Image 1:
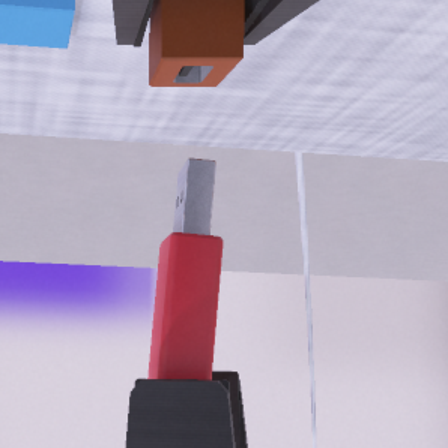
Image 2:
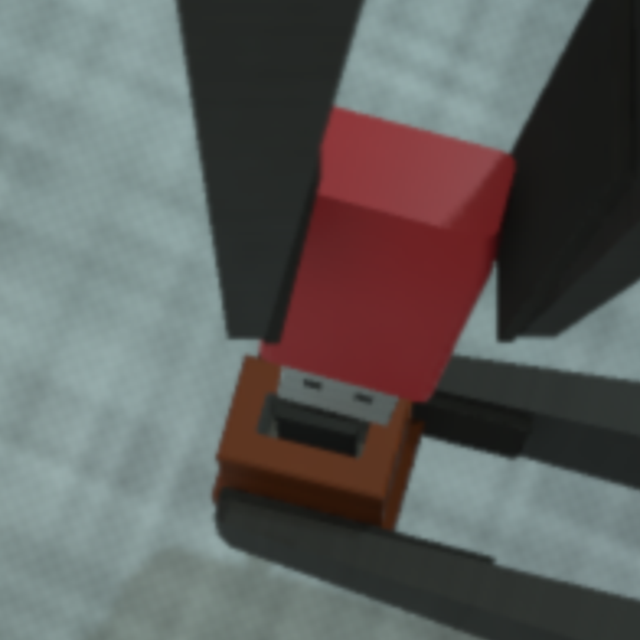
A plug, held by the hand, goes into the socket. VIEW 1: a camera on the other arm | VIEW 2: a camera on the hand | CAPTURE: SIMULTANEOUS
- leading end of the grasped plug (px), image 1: x=196, y=166
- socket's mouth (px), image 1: x=192, y=74
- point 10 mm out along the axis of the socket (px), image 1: x=191, y=135
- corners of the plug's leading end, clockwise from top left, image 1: x=188, y=157, x=217, y=160, x=204, y=175, x=177, y=172
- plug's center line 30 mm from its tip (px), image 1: x=180, y=350
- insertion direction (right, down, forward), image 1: [0.00, -1.00, -0.04]
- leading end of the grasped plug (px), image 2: x=336, y=392
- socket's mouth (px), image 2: x=313, y=425
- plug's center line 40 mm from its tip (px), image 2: x=399, y=201
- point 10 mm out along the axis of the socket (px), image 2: x=311, y=398
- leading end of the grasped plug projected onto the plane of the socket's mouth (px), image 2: x=338, y=434
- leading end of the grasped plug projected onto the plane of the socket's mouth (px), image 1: x=197, y=70
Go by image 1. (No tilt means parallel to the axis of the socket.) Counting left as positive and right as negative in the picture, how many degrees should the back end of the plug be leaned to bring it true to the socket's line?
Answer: -5°
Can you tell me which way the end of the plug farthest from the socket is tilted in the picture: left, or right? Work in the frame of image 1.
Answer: Left
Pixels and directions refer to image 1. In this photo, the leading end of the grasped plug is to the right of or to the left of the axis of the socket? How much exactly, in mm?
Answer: right, 0.8 mm
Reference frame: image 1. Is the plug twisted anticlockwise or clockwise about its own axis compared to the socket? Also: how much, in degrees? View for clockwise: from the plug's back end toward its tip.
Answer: anticlockwise, 1 degree
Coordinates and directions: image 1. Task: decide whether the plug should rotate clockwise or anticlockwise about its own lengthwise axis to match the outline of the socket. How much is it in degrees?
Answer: clockwise, 1 degree
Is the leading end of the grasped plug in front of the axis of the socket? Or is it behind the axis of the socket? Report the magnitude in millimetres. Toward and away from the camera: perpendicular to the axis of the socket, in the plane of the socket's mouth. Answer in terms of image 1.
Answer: in front, 3.0 mm
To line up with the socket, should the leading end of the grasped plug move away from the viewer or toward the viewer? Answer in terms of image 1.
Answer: away
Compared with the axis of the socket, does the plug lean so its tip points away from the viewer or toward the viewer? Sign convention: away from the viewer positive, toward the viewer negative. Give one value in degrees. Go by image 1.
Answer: 7
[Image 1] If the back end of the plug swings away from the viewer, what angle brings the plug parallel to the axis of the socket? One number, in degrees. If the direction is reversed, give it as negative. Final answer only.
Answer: 7
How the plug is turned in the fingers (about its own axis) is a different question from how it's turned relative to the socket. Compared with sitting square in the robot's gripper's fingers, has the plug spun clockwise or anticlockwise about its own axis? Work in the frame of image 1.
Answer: clockwise
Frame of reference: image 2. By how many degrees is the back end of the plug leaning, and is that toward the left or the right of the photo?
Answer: 8°, toward the right.
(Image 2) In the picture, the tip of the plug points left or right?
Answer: left
